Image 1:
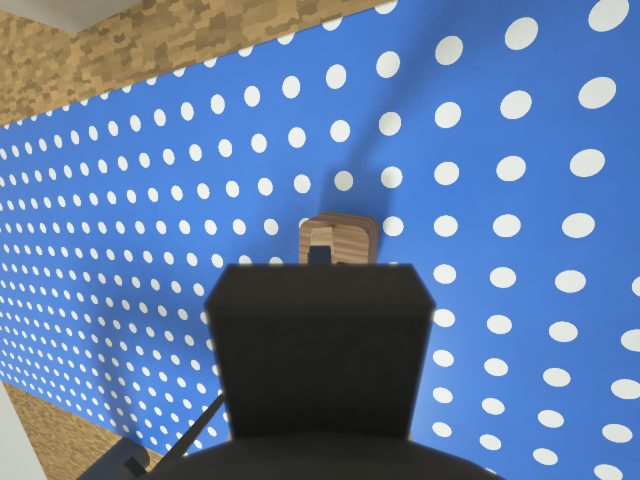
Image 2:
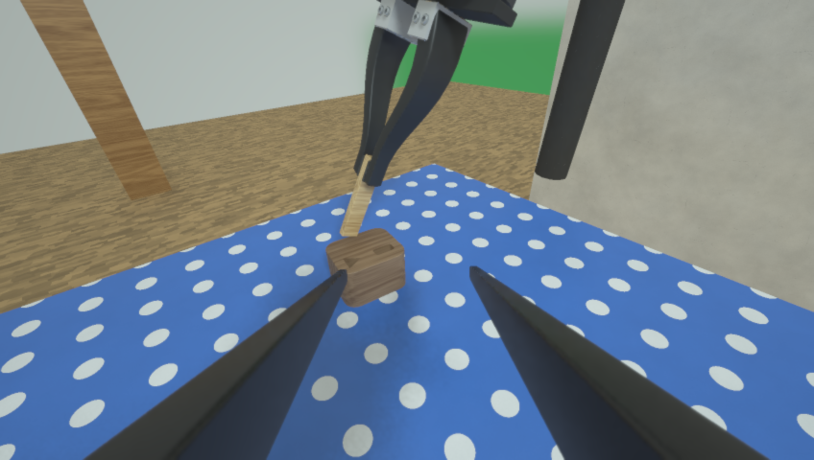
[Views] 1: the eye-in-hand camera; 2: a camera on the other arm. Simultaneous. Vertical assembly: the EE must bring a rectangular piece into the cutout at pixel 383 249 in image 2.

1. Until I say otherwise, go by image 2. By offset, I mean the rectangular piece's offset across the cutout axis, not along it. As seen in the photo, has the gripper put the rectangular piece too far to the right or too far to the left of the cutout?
It has put it too far to the left.

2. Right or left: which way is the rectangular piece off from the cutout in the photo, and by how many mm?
Left, 25 mm

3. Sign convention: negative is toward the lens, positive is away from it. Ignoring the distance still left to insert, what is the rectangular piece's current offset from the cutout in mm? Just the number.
17

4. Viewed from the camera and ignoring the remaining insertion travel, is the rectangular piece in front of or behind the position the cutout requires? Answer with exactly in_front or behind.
behind

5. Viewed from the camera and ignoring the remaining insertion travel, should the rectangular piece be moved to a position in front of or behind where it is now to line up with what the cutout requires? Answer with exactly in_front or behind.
in_front

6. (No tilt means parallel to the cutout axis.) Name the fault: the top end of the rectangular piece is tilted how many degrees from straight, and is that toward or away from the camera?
2 degrees away from the camera

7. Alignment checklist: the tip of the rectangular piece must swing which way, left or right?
right

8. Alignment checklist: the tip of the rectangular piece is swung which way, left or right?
left
